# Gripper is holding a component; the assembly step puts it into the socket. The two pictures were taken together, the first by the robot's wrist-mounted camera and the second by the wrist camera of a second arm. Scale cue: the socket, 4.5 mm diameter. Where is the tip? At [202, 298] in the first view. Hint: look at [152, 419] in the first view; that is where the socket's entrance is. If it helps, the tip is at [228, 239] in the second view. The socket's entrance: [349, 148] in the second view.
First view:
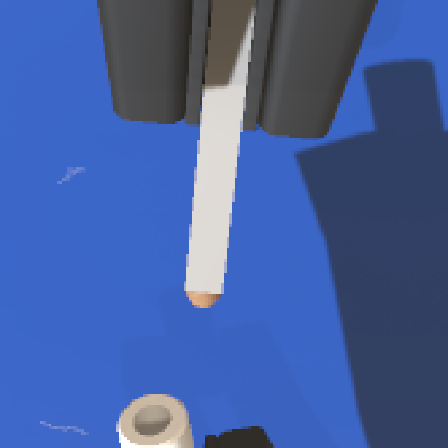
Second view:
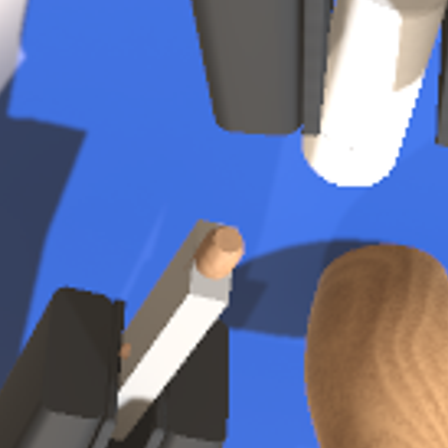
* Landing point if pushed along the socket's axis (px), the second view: [251, 127]
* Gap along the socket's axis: 18.9 mm
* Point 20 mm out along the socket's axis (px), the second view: [315, 263]

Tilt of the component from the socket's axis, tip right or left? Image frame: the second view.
Right

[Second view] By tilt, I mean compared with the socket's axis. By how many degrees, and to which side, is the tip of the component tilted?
12° to the right
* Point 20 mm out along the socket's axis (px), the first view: [122, 301]
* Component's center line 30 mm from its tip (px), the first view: [226, 73]
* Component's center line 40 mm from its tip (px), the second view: [120, 390]
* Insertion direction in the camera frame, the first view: [0.10, 0.81, 0.58]
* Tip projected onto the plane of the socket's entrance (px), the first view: [224, 410]

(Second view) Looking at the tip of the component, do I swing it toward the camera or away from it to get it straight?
Away

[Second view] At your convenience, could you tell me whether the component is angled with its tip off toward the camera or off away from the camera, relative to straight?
Toward
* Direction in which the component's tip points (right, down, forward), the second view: [0.40, -0.53, -0.75]
